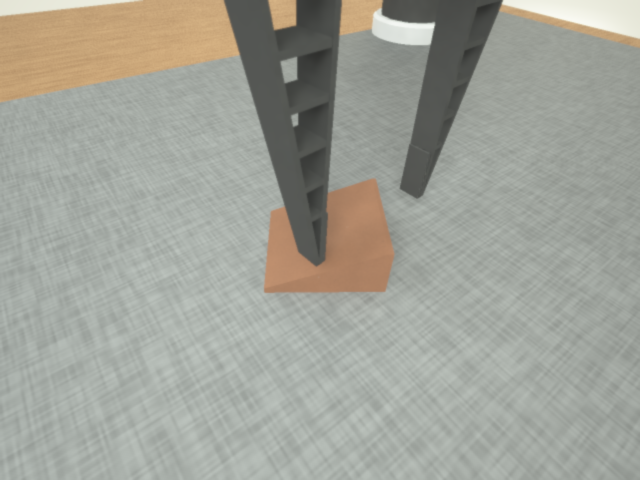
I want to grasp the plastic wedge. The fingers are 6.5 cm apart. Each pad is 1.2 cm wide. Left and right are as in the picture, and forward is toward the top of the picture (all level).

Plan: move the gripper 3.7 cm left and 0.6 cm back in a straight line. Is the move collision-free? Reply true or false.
false
